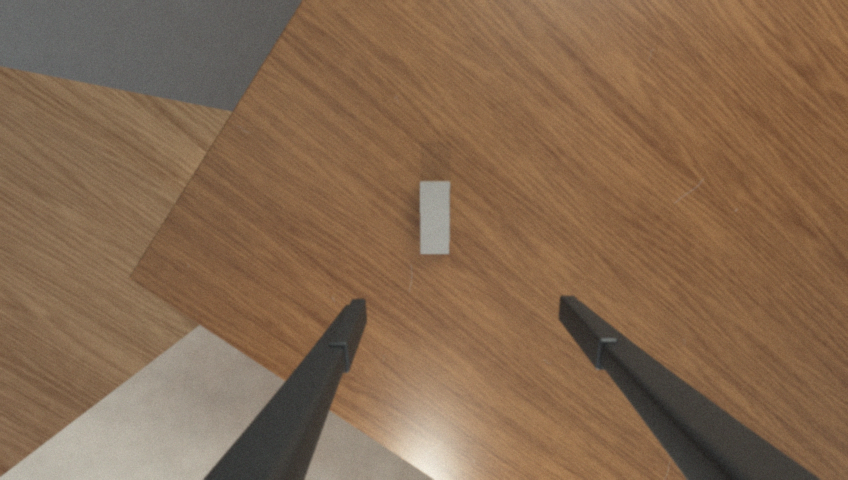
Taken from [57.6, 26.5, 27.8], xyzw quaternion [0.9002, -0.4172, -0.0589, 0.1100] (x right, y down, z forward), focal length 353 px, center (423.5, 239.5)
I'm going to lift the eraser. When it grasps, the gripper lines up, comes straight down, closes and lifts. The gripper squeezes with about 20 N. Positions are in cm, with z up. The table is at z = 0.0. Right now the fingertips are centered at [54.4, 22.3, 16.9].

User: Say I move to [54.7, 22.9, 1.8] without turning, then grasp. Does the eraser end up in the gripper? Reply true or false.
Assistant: false

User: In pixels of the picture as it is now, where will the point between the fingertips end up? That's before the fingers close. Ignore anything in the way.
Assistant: [441, 212]

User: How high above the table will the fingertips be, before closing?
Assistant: 1.8 cm
